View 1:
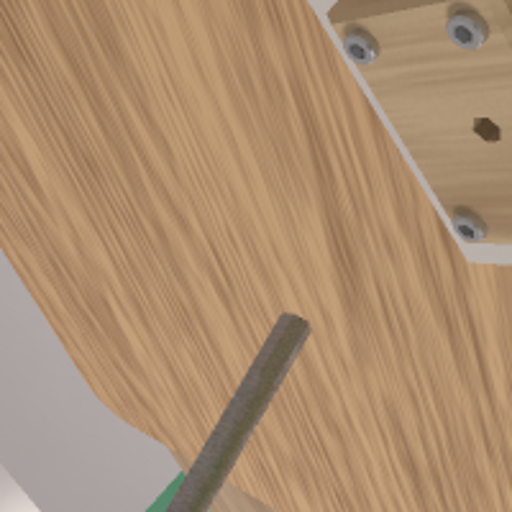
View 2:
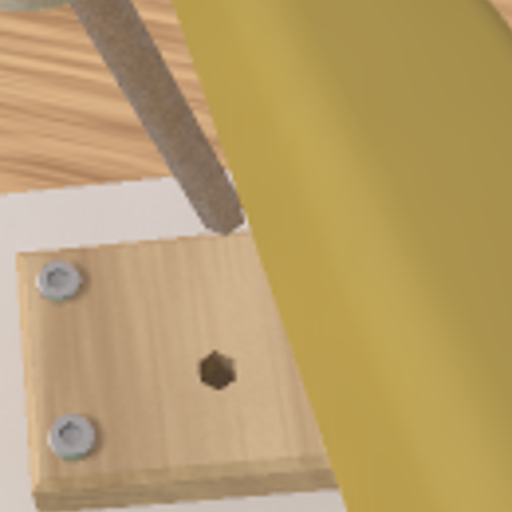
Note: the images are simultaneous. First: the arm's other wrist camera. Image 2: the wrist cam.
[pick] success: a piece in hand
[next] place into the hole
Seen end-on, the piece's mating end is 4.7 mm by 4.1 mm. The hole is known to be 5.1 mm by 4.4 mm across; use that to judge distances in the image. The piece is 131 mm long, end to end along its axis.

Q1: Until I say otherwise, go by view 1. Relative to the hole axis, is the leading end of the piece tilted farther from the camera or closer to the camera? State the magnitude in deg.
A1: Closer, 3°
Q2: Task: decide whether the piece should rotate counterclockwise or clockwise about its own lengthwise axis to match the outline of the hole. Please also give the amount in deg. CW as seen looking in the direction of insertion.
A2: Counterclockwise, 2°
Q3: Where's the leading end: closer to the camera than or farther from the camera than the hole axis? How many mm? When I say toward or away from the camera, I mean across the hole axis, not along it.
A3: Closer, 1.3 mm
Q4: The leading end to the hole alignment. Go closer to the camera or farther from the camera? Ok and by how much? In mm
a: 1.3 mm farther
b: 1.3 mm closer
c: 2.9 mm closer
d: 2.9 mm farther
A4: a
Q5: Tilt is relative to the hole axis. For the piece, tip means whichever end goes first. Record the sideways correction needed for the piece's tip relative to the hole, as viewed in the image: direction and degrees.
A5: Right, 11°
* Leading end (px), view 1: (297, 320)
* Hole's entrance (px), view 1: (486, 129)
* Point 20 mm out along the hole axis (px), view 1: (400, 226)
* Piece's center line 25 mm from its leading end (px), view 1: (206, 476)
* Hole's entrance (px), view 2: (217, 370)
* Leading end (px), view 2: (224, 216)
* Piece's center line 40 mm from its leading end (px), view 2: (126, 46)
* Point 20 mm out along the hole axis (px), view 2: (210, 301)
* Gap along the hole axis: 41.1 mm
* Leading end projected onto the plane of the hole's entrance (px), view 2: (235, 369)
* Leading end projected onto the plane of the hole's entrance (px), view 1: (480, 117)
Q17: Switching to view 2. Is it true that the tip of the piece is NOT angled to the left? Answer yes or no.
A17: yes
